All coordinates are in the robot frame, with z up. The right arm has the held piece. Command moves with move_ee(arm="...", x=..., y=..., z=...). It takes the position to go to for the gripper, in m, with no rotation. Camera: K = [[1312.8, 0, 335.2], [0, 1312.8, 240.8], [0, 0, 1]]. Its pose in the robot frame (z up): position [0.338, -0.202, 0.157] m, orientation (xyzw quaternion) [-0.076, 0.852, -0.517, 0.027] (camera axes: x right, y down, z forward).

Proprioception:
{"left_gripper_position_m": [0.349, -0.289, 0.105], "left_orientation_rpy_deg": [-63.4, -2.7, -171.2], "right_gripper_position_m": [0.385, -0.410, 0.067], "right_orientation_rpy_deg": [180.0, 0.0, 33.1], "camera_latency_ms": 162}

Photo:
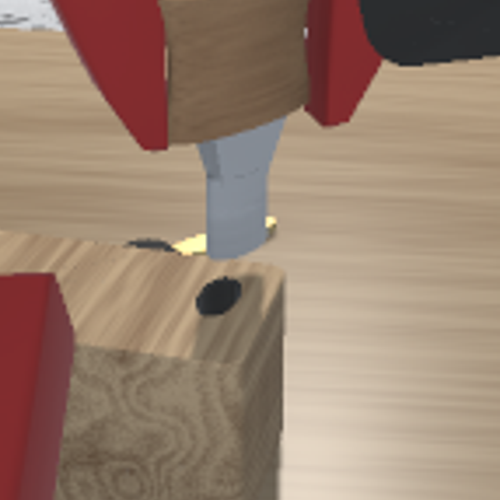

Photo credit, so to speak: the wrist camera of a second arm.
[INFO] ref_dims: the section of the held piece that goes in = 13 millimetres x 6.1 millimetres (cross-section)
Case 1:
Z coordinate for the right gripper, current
0.067

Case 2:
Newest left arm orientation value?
[-63.4, -2.7, -171.2]
